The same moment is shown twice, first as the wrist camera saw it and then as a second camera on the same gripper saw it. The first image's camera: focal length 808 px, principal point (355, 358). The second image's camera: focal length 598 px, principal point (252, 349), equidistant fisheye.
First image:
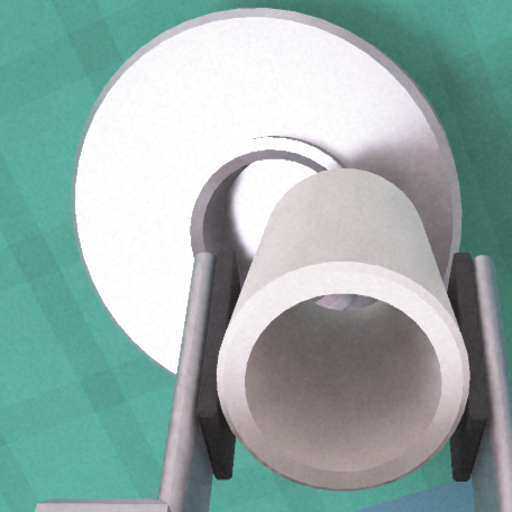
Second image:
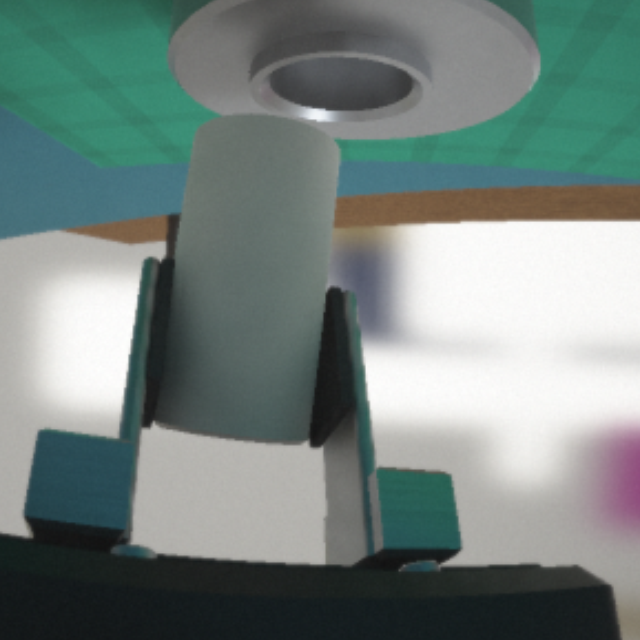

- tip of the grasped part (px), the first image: (344, 250)
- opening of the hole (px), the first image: (275, 239)
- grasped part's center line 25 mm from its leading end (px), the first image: (344, 297)
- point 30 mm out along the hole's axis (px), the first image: (239, 273)
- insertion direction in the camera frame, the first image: [0.10, -0.32, 0.94]
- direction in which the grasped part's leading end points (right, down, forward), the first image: [-0.01, -0.40, 0.92]
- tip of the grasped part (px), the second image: (267, 147)
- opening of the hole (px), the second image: (341, 93)
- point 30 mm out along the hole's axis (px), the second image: (339, 233)
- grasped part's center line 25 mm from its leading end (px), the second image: (250, 269)
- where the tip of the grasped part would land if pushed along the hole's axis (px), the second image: (269, 85)
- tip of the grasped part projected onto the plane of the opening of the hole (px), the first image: (352, 236)

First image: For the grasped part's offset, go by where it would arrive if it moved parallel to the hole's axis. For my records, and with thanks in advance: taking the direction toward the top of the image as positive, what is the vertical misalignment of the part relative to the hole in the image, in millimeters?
+0.7 mm

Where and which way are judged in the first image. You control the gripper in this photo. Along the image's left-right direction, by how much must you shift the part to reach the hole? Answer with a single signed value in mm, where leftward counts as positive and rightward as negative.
+15.1 mm

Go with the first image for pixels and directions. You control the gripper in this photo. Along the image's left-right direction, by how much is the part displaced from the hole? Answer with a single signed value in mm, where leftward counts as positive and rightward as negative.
-15.1 mm

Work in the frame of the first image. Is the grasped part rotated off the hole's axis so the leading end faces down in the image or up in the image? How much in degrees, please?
4° up

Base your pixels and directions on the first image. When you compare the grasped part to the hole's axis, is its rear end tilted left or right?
right

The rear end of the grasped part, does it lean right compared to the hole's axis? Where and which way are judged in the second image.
no

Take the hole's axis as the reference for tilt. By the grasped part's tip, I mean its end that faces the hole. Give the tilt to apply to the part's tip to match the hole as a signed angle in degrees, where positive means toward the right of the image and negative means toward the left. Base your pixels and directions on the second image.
-5°
